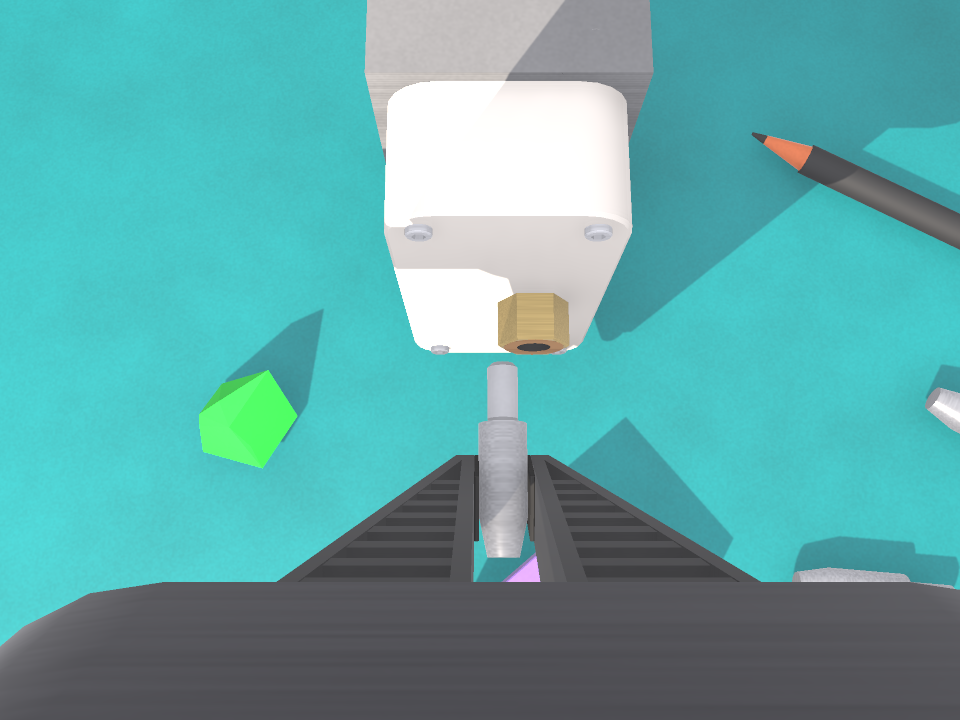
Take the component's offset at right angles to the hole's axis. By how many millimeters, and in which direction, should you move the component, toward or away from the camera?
5.1 mm away from the camera

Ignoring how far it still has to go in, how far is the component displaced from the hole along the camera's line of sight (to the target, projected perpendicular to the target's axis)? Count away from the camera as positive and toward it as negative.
-5.1 mm

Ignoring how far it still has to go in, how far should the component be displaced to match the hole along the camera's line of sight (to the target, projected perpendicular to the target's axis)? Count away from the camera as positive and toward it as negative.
+5.1 mm

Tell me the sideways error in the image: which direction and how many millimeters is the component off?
Left, 5.8 mm
